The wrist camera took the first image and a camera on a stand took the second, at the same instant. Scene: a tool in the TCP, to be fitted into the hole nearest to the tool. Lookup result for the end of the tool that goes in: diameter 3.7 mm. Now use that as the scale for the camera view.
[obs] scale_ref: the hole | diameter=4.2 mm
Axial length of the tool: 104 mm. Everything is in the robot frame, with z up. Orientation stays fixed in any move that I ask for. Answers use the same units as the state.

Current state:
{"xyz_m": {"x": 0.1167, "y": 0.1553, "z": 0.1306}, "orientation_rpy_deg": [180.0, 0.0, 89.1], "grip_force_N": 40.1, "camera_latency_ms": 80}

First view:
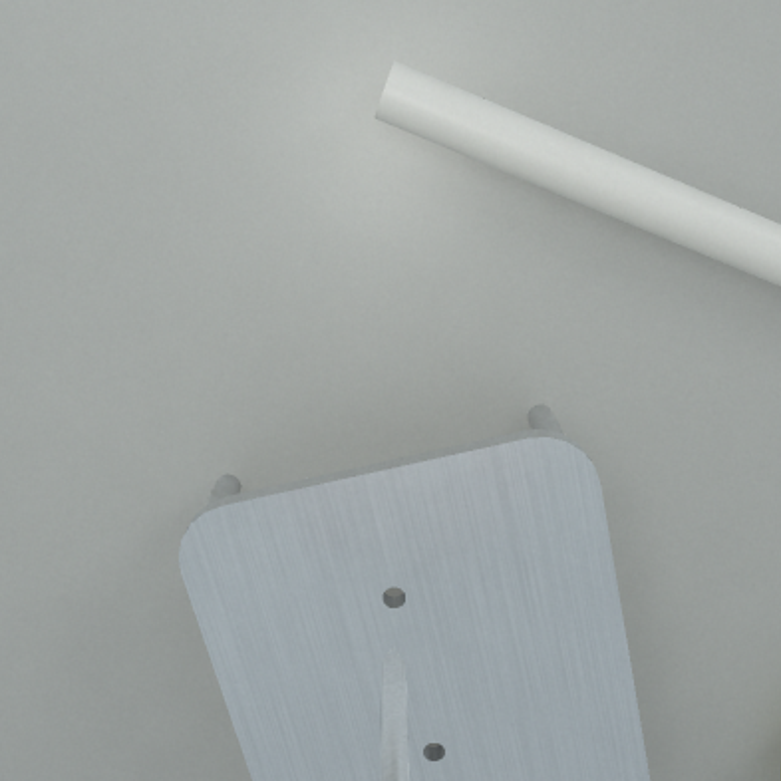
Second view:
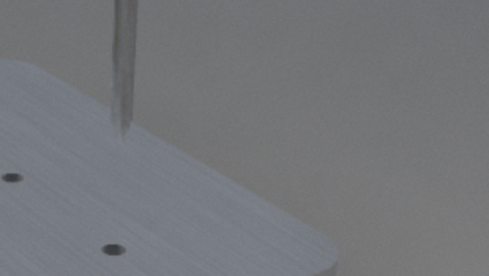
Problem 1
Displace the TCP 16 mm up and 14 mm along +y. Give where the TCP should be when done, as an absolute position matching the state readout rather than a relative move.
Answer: {"x": 0.1167, "y": 0.1693, "z": 0.1466}

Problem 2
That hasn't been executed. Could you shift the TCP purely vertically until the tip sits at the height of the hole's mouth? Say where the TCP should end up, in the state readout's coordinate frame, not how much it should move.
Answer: {"x": 0.1167, "y": 0.1553, "z": 0.1125}
